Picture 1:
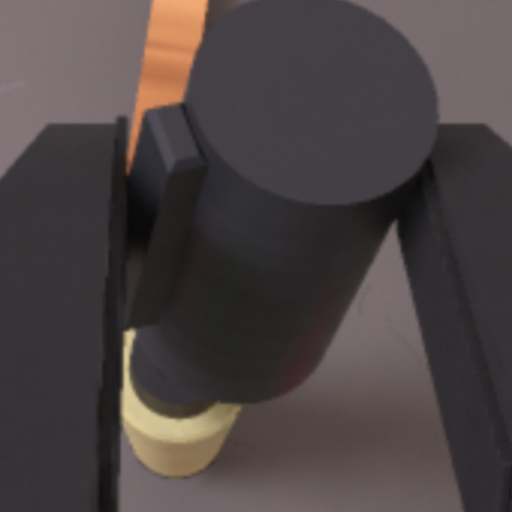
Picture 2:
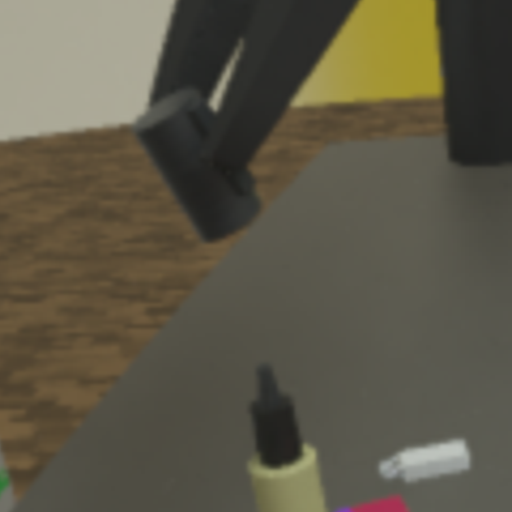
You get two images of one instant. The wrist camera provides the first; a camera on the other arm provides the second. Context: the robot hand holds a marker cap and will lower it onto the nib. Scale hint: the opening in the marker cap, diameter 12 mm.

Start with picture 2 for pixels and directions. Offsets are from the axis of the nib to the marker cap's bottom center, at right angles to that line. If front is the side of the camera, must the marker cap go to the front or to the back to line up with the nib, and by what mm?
To the front, 3.6 mm.

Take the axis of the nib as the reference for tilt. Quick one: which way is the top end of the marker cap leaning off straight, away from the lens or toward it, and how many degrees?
Toward the lens, 3°

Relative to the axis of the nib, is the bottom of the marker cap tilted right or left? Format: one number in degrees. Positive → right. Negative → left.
21

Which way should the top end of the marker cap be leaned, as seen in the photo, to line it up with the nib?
Right
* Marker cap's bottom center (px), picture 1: (230, 310)
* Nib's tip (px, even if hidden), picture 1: (179, 344)
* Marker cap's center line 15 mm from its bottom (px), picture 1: (270, 209)
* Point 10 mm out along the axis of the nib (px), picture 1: (180, 331)
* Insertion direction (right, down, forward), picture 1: [0.00, 0.22, 0.98]
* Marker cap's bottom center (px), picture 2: (232, 221)
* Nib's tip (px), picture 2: (263, 366)
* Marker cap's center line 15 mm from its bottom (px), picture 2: (196, 163)
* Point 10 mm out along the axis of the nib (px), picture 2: (255, 323)
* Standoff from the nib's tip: 32.1 mm
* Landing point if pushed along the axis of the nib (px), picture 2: (257, 360)
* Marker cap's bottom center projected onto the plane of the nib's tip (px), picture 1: (218, 356)
